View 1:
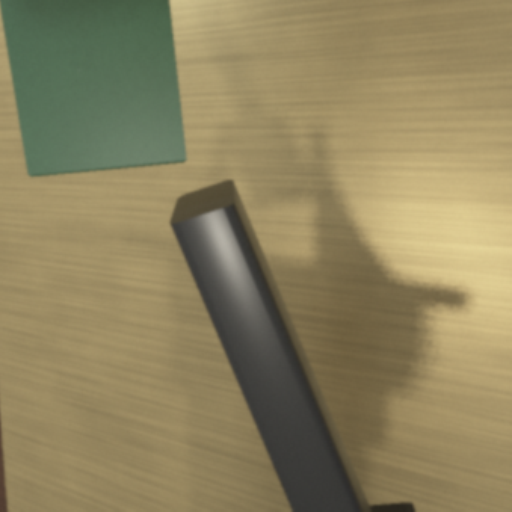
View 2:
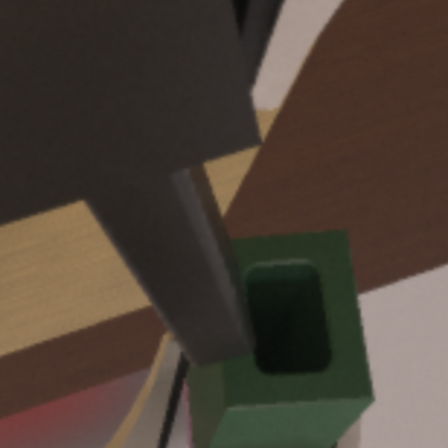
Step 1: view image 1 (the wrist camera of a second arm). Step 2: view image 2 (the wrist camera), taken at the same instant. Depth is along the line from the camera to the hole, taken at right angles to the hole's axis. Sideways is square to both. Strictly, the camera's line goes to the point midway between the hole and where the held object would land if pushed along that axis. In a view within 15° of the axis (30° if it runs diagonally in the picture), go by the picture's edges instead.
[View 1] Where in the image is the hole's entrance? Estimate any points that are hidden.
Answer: (115, 149)

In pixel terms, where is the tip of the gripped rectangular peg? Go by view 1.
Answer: (203, 200)

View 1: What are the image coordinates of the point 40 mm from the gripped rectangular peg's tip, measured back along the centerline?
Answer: (309, 452)

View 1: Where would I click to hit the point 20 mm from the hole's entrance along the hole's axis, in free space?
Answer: (132, 275)

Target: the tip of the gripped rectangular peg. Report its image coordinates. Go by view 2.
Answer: (212, 308)

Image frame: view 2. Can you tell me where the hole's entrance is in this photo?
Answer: (288, 316)

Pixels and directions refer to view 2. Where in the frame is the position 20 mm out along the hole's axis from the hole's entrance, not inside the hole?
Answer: (322, 249)

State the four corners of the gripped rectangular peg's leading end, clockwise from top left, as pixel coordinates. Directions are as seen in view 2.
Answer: (168, 266), (234, 248), (258, 352), (190, 369)

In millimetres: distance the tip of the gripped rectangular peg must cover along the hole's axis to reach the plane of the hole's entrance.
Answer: 8 mm

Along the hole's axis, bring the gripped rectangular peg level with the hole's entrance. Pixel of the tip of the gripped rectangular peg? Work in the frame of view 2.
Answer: (204, 332)

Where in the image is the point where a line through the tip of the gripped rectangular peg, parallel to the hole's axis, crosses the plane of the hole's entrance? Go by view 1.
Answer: (197, 142)

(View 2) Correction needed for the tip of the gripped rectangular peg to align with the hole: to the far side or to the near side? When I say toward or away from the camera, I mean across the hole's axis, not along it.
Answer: far side

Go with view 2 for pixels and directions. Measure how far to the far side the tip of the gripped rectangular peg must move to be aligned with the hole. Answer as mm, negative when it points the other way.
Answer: +7

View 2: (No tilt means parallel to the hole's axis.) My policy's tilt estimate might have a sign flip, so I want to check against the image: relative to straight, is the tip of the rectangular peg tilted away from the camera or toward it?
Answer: The tip is tilted away from the camera.

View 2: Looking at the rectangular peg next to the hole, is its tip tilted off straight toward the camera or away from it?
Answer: Its tip is tilted off away from the camera.

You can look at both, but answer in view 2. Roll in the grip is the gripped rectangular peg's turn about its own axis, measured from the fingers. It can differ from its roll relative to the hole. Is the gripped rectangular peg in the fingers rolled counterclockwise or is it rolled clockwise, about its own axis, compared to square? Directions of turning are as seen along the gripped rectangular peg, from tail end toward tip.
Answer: counterclockwise

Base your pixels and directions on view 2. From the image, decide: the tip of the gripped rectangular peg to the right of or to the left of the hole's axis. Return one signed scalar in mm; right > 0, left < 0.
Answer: -10

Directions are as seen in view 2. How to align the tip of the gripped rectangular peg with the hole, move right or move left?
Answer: right

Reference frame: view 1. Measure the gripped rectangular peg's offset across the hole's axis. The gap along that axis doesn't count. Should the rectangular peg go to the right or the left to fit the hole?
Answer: It should go to the left.
